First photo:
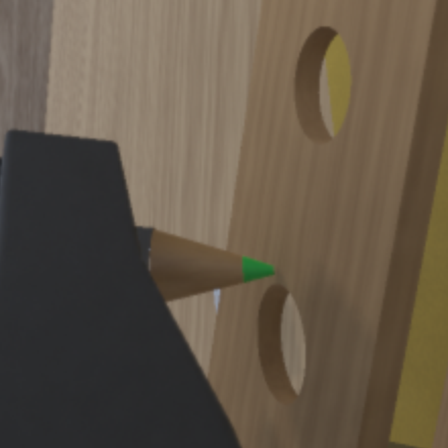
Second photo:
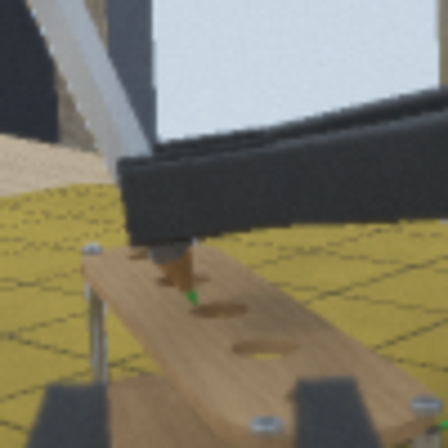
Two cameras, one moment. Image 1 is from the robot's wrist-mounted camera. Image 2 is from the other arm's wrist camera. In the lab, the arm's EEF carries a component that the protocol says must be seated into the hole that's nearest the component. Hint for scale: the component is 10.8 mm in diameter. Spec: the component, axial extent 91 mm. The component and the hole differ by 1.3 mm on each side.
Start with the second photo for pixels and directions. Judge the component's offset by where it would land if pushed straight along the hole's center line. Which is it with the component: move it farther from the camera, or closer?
Move it closer to the camera, 6.4 mm.
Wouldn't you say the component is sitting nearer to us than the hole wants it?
No
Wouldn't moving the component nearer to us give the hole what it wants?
Yes
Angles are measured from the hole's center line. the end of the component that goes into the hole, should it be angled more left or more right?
left
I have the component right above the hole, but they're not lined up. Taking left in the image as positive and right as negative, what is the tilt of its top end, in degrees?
19°
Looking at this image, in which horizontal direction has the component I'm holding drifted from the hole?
To the left.
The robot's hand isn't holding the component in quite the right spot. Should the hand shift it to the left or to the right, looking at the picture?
It should shift it to the right.
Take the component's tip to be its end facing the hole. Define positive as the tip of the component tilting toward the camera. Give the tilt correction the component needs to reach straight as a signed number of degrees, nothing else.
19
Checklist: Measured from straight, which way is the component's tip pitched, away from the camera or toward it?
The tip is pitched 19° away from the camera.
